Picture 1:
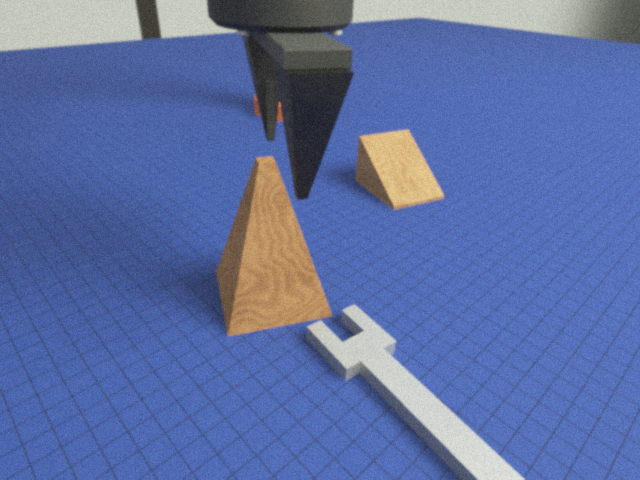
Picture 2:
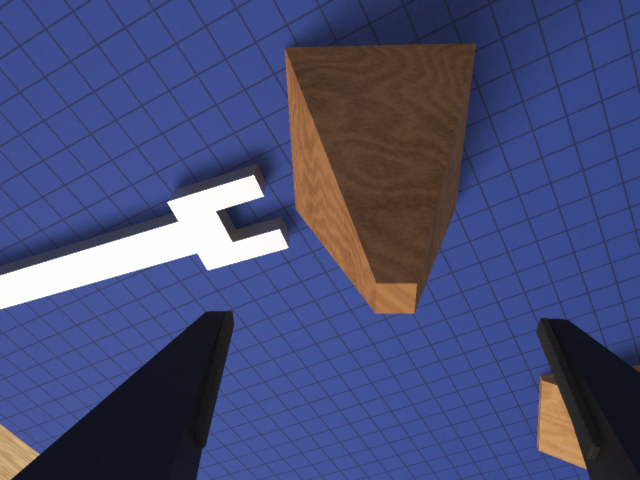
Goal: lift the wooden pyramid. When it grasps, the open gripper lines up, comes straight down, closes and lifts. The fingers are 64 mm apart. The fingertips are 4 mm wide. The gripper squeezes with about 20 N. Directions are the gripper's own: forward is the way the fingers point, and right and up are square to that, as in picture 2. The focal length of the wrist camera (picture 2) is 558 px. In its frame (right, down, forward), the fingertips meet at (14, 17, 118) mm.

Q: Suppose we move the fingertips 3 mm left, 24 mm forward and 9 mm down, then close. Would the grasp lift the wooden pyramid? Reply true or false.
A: false
